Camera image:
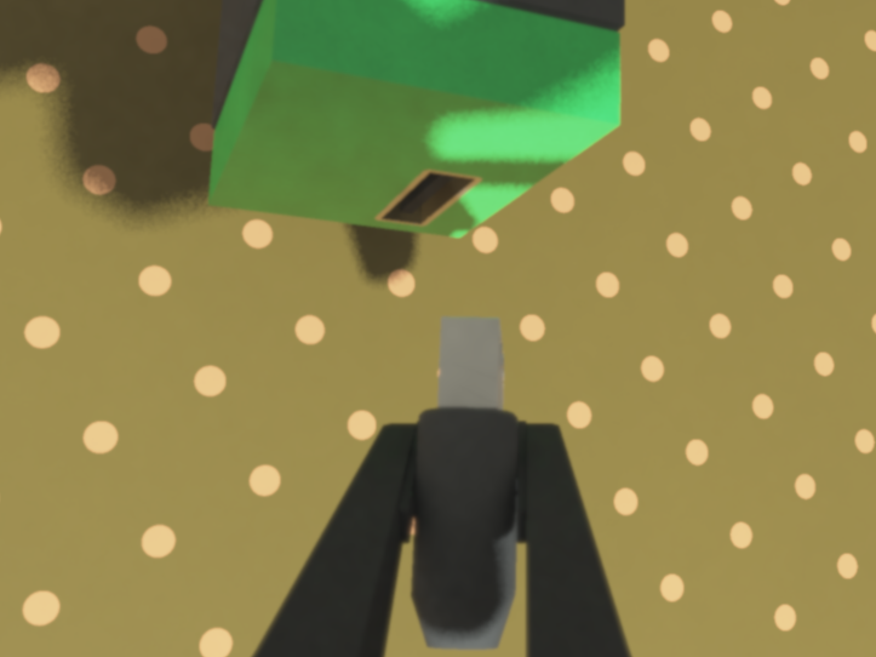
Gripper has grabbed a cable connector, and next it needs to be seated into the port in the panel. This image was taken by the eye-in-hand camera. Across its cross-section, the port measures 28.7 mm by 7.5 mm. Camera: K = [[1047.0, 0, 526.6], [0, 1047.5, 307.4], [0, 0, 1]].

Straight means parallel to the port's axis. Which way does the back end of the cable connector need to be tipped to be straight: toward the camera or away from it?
The back end needs to be tipped away from the camera.
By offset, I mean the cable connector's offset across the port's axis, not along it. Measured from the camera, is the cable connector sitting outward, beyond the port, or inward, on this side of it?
Inward
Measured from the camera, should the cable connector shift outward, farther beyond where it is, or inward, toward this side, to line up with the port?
Outward
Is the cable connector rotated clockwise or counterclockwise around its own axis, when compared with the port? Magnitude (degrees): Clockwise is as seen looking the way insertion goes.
23 degrees counterclockwise
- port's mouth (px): [425, 200]
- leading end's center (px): [475, 340]
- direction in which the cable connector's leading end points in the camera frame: [0.02, -0.97, 0.24]
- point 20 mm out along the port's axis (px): [420, 317]
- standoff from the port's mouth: 27.8 mm
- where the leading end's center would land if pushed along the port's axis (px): [481, 149]
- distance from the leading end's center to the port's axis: 27.0 mm
